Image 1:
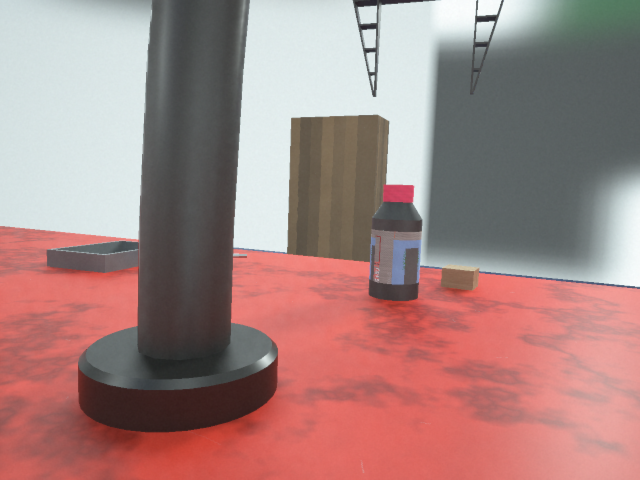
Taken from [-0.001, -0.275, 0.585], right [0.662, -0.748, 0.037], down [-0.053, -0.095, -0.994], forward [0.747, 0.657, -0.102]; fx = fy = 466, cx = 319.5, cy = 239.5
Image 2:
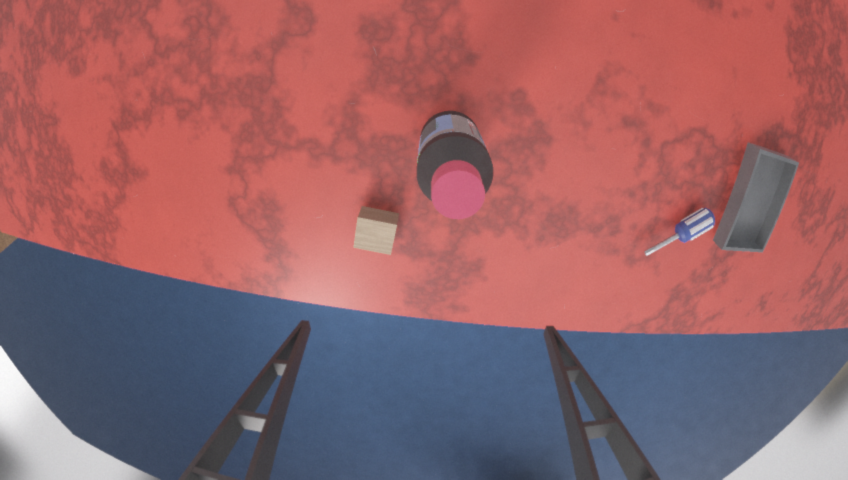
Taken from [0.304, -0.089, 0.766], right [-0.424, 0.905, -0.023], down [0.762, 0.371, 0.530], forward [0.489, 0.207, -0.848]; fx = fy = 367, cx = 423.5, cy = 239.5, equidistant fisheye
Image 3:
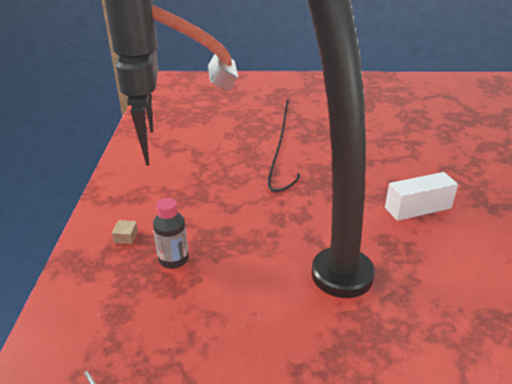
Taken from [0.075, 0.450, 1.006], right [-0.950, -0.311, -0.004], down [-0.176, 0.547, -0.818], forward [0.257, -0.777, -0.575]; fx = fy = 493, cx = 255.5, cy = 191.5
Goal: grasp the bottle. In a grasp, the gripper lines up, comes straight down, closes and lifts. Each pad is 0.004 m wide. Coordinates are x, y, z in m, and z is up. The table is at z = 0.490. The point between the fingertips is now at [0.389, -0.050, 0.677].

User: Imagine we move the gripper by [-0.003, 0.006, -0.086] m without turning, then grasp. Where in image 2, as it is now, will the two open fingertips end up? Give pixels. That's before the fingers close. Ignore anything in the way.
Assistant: [364, 212] and [518, 215]

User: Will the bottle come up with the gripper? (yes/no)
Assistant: no
